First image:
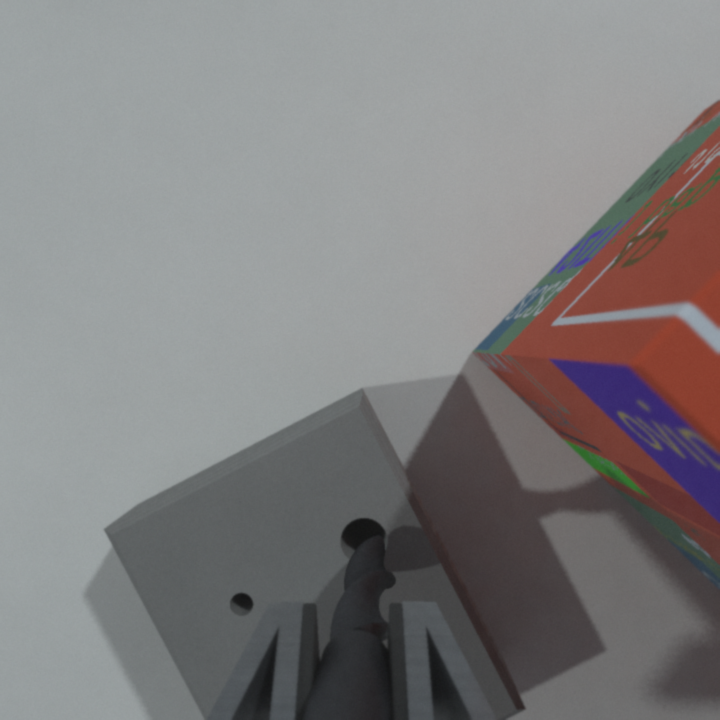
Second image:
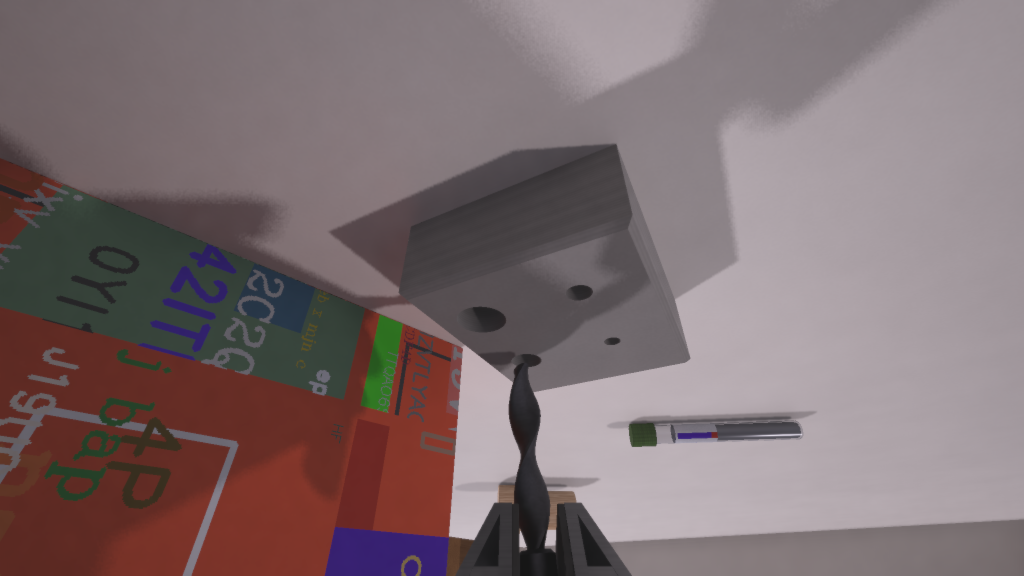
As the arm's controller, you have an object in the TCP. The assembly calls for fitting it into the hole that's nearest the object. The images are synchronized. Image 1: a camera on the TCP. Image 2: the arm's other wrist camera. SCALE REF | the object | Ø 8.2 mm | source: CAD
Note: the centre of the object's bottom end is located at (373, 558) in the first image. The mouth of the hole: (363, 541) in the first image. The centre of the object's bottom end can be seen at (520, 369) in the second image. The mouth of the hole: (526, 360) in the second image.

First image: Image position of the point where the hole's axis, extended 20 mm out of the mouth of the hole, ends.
(364, 577)
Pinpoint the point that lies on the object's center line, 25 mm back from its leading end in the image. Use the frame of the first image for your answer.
(365, 609)
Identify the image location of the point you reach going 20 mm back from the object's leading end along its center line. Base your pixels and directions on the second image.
(527, 444)
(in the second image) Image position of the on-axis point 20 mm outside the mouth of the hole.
(528, 432)
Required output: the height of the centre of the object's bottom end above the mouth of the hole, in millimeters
3.5
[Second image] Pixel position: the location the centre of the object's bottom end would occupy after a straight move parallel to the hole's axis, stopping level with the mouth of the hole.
(520, 357)
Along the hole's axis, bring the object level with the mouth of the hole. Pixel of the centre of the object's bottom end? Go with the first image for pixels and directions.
(373, 552)
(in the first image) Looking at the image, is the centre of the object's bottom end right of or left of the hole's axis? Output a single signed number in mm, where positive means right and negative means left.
1.6
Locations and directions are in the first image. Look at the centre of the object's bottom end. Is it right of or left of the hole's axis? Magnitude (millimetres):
1.6 mm right
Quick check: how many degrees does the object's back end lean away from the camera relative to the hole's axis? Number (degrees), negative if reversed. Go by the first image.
-1
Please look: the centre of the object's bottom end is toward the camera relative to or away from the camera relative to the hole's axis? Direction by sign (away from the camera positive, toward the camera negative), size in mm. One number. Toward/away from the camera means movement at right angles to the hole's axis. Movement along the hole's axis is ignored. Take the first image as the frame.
2.1
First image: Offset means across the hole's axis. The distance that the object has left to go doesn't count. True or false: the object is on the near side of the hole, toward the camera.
False
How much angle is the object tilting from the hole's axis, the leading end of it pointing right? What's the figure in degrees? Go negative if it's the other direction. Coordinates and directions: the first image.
4
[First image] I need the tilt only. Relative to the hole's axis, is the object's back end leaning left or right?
Left
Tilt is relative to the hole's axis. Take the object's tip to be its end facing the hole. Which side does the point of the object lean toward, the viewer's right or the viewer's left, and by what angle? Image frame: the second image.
The viewer's left, 4°
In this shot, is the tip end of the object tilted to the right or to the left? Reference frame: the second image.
It's tilted to the left.
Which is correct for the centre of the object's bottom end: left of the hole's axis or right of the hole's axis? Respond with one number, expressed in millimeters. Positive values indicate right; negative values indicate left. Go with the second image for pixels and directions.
-1.6
